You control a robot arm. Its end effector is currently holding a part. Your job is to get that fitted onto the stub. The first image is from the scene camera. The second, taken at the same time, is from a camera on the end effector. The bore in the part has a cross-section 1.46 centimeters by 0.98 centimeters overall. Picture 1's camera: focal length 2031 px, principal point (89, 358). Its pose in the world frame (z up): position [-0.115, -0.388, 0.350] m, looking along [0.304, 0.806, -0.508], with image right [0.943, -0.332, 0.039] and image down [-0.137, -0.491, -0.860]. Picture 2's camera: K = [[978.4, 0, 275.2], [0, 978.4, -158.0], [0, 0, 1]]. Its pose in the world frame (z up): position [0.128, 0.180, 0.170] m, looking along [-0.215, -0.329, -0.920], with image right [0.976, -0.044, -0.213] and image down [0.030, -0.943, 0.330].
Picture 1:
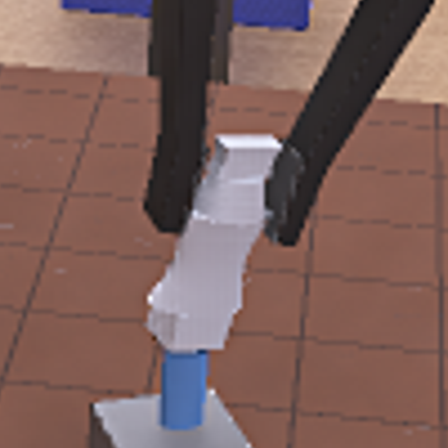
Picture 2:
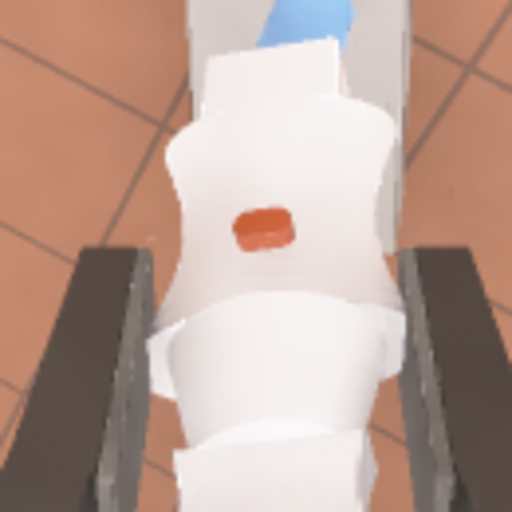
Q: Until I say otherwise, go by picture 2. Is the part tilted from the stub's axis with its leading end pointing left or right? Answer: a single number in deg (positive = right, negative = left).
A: -12
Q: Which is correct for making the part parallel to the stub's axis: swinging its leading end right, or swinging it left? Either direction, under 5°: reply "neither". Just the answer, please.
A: Right
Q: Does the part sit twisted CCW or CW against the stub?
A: It sits twisted 11° CCW.
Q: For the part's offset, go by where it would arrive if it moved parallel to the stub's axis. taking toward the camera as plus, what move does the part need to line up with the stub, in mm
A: -2 mm
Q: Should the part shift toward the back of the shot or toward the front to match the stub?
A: Toward the back
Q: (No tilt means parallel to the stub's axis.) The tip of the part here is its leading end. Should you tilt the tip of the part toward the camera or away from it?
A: away
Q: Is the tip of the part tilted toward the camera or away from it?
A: toward
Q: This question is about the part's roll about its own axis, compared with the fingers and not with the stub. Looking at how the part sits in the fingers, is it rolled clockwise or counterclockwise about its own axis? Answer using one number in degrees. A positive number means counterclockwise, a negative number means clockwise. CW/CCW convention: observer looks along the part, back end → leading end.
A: 12
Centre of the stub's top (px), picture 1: (186, 348)
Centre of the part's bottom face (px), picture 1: (184, 337)
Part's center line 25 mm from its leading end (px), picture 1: (207, 266)
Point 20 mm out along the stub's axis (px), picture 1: (190, 290)
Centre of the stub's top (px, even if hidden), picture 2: (284, 89)
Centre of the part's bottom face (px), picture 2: (280, 85)
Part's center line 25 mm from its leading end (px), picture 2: (278, 212)
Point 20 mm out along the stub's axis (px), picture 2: (254, 173)
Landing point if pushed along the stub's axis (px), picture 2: (284, 76)
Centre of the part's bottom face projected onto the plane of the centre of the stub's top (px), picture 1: (183, 344)
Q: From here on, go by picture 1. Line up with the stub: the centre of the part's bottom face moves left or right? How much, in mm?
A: 1 mm right
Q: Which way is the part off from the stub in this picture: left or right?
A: left
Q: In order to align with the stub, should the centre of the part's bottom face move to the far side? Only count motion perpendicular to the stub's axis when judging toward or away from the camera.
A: No
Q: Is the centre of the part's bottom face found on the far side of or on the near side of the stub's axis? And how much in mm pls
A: 2 mm to the far side
